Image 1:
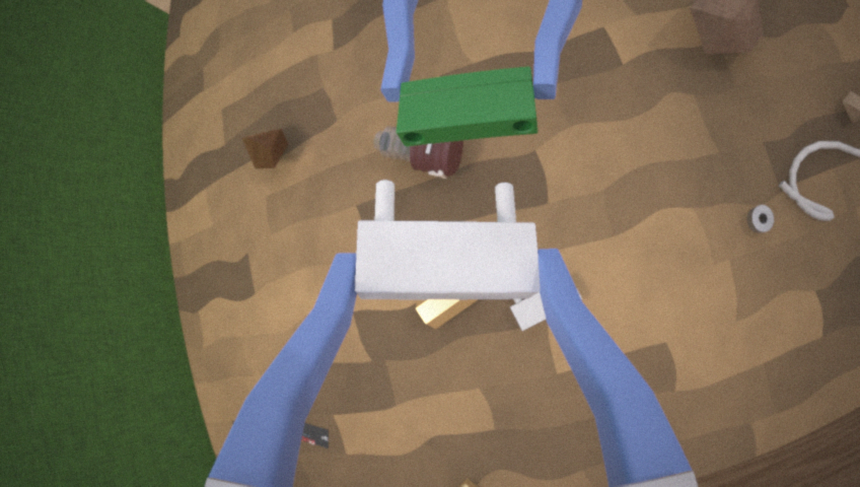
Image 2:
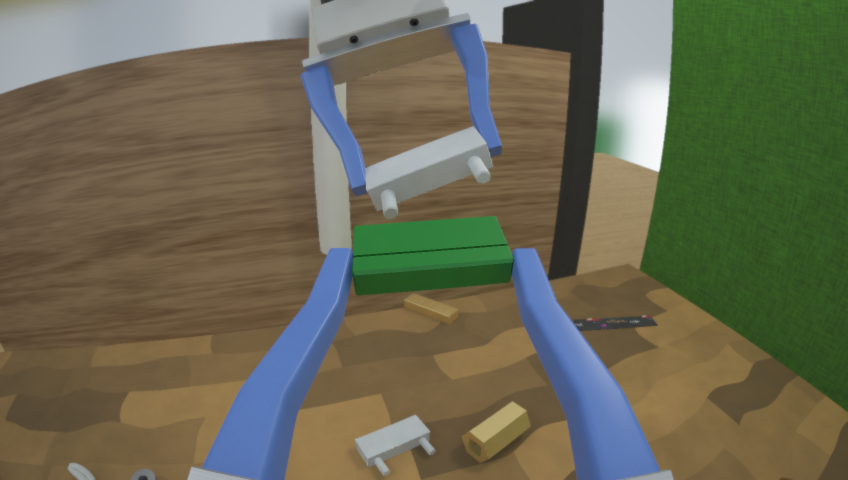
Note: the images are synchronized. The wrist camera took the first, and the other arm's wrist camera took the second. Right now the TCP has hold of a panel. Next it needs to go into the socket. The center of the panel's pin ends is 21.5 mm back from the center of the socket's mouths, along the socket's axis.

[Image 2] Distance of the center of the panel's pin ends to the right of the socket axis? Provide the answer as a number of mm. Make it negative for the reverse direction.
7.2
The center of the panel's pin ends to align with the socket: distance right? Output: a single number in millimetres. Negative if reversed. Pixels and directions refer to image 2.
-7.2
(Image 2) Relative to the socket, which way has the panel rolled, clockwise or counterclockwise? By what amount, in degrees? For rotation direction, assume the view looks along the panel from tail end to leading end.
clockwise, 19°
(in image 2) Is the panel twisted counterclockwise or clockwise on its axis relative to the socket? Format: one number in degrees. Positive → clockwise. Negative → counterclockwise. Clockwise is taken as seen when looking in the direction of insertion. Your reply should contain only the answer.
19
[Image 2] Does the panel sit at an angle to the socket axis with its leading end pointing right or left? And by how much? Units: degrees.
right, 3°
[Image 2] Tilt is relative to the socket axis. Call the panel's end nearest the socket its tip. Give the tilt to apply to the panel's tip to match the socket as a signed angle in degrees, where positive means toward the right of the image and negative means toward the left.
-3°
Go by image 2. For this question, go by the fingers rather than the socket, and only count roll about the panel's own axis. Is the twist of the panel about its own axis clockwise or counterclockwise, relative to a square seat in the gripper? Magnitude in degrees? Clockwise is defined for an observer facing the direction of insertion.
clockwise, 6°
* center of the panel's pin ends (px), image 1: (445, 184)
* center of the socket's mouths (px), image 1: (466, 132)
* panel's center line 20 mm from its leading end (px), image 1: (446, 240)
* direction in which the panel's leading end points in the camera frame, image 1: [-0.01, -0.95, 0.30]
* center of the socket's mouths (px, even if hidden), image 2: (426, 232)
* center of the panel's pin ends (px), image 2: (437, 195)
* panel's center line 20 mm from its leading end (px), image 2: (429, 173)
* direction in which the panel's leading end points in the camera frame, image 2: [0.15, 0.58, -0.80]
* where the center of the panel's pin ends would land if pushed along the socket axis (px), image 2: (445, 226)
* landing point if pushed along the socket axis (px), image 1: (446, 131)
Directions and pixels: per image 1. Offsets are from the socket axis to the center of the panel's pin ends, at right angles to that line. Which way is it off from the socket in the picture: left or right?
Left
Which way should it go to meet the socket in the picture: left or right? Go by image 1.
Right
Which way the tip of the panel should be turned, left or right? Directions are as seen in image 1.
It should be turned to the right.
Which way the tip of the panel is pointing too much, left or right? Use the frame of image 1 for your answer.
It points too much to the left.
